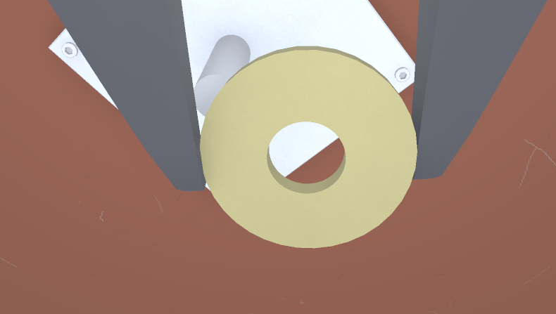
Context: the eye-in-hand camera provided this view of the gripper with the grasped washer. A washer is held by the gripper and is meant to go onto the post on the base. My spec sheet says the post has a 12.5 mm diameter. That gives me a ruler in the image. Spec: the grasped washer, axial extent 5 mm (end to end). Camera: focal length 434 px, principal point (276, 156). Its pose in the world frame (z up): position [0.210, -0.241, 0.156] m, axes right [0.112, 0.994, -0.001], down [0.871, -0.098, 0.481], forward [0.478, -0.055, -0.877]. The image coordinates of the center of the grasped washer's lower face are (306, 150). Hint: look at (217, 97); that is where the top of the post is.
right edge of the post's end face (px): (241, 99)

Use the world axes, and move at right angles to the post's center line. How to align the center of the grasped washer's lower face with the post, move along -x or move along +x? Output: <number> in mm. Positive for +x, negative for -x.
-15
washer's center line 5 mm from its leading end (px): (305, 158)
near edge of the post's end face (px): (217, 74)

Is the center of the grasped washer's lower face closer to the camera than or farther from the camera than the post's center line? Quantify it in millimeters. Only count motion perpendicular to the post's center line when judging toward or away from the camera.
farther, 11 mm

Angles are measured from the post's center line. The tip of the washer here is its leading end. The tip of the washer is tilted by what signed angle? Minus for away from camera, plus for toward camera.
-4°

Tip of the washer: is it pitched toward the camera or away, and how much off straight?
Away, 4°
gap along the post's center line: 4 mm

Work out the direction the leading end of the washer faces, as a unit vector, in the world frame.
[0.09, 0.08, -0.99]
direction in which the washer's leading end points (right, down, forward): [0.09, -0.41, 0.91]

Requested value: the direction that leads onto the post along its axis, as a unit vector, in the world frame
[0.00, 0.00, -1.00]
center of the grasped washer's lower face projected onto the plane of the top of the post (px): (305, 142)

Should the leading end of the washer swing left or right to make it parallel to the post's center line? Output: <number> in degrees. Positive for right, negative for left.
-5

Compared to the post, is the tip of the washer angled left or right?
Right.
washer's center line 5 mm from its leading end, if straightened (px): (307, 159)

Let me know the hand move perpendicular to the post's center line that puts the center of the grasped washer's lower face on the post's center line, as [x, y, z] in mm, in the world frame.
[-15.3, -21.4, 0.0]
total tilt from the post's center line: 7 degrees
